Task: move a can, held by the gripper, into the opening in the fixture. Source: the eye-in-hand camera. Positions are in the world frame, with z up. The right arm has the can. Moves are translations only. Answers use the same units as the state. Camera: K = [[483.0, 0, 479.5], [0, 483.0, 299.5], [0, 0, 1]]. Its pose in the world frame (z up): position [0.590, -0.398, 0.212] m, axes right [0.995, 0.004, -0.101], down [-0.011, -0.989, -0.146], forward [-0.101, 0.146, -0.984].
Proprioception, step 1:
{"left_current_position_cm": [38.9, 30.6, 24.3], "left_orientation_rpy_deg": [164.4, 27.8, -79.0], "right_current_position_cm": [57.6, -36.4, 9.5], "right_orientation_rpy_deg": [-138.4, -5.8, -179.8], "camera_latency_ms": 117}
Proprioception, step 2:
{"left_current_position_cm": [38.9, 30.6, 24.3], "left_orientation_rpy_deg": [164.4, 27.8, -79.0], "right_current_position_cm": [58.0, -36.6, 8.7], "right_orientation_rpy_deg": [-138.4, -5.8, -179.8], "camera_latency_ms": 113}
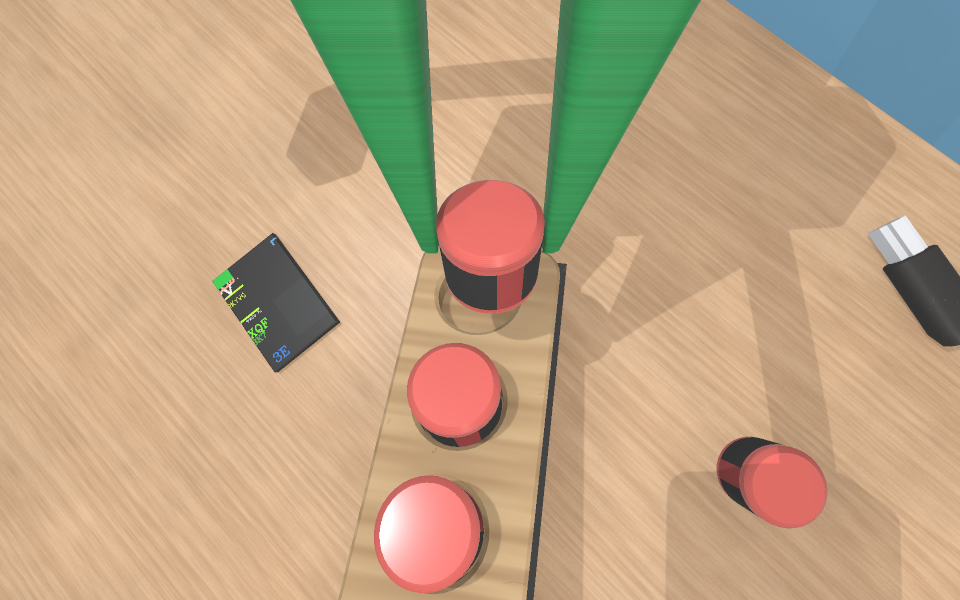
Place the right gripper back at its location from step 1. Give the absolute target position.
[57.6, -36.4, 9.5]

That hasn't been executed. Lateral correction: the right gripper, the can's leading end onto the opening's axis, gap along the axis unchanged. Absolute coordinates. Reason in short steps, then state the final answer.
Now at [58.0, -36.6, 8.7]
Move by [-0.6, 0.6, -0.1]
x: 58.0 - 0.6 = 57.4
y: -36.6 + 0.6 = -36.0
z: 8.7 - 0.1 = 8.6
So: [57.4, -36.0, 8.6]

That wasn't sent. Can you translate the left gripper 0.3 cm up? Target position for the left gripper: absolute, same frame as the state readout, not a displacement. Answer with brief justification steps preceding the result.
Now at [38.9, 30.6, 24.3]
Move by [0.0, 0.0, 0.3]
x: 38.9 + 0.0 = 38.9
y: 30.6 + 0.0 = 30.6
z: 24.3 + 0.3 = 24.6
So: [38.9, 30.6, 24.6]
